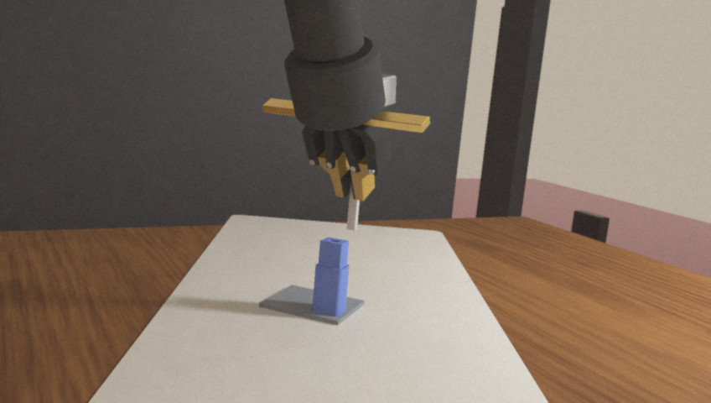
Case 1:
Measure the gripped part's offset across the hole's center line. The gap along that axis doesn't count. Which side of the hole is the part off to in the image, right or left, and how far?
Right, 12.6 mm

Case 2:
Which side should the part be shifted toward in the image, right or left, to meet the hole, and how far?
Left, 12.6 mm

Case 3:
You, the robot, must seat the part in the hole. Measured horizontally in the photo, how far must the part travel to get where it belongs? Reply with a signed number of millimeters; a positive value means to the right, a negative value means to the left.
-12.6 mm
